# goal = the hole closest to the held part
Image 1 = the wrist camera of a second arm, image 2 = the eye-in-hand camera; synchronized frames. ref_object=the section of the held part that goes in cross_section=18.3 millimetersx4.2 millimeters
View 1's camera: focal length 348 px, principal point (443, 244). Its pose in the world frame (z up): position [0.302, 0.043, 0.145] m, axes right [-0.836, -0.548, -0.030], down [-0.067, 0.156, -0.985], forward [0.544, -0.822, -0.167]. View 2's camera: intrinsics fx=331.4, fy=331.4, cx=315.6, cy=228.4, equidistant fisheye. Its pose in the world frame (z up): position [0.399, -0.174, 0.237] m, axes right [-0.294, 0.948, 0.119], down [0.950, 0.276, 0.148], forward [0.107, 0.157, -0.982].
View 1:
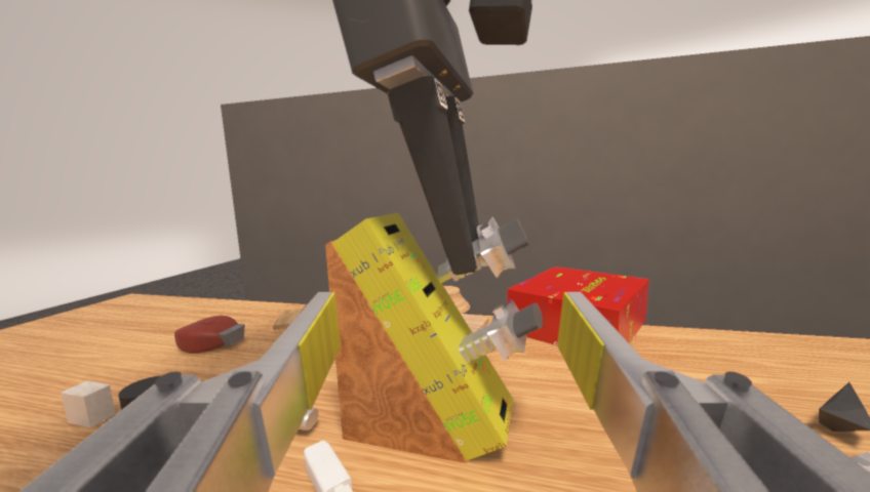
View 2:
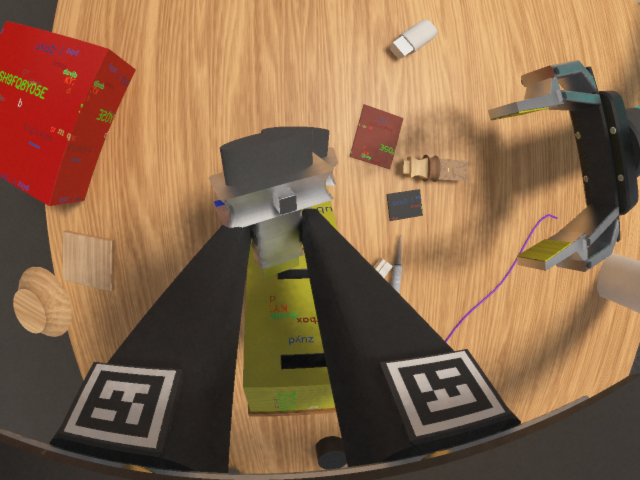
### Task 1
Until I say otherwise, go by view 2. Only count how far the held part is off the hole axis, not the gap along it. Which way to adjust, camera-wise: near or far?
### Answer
Far.
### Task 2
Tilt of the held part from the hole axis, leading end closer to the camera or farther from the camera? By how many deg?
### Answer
closer, 3°
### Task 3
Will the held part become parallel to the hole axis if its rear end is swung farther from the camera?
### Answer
no
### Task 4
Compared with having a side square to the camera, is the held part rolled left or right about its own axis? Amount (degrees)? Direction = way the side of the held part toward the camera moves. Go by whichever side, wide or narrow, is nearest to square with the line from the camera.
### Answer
right, 19°
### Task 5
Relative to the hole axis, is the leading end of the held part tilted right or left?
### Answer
right
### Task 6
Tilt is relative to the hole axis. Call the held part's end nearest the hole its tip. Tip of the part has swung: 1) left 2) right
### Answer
2
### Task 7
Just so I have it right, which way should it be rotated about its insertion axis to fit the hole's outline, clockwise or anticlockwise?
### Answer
Clockwise
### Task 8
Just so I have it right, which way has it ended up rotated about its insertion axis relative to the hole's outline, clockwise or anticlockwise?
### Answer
Anticlockwise
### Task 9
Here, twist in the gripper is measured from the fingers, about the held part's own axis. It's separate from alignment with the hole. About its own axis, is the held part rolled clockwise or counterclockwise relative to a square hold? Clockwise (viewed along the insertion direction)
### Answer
counterclockwise
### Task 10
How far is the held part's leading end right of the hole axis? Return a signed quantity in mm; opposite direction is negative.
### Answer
-8.6
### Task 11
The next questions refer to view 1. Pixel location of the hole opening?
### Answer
(429, 289)
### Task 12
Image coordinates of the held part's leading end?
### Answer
(439, 274)
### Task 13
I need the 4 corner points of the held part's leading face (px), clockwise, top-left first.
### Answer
(438, 266), (441, 270), (440, 283), (437, 279)
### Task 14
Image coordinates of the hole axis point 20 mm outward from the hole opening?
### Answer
(452, 276)
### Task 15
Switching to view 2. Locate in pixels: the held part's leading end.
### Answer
(280, 269)
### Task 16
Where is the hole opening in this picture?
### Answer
(297, 273)
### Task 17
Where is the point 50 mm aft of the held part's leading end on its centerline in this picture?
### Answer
(271, 177)
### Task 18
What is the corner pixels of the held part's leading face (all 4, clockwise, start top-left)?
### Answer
(262, 272), (295, 261), (298, 265), (265, 277)
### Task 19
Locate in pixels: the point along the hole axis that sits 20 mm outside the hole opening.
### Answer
(298, 245)
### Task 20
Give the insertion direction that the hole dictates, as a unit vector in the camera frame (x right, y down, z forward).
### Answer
[-0.06, 0.77, 0.64]
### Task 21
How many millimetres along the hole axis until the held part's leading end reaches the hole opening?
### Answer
8.9 mm
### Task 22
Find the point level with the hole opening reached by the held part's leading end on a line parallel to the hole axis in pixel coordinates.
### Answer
(280, 281)
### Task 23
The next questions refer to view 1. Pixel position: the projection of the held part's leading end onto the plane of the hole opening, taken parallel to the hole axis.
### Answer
(429, 280)
